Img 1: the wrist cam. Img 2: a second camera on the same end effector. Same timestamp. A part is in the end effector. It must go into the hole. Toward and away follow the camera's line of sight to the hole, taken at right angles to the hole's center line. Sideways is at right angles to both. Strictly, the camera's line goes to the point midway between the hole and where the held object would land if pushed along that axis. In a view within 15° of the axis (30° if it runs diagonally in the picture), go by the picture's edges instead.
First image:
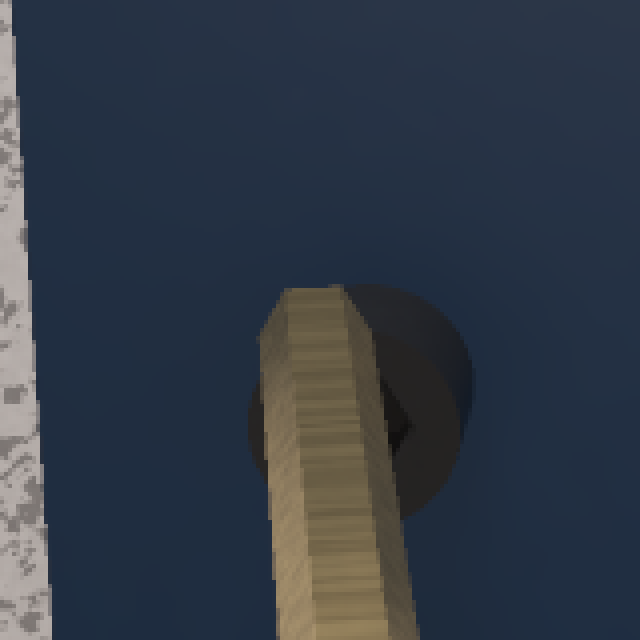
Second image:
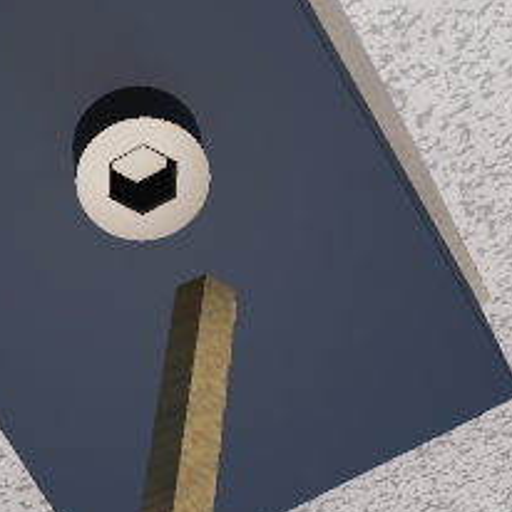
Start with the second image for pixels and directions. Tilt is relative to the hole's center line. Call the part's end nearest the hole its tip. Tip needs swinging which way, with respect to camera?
Away from the camera.

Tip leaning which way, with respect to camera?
Toward the camera.

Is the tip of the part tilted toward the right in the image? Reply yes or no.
yes

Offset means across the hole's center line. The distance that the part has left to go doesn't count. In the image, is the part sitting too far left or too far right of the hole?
Right

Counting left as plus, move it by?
3 mm

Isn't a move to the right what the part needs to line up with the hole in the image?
No

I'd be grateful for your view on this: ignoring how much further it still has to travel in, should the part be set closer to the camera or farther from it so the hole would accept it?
closer

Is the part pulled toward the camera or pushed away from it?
pushed

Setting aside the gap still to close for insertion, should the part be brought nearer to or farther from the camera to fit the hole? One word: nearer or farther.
nearer
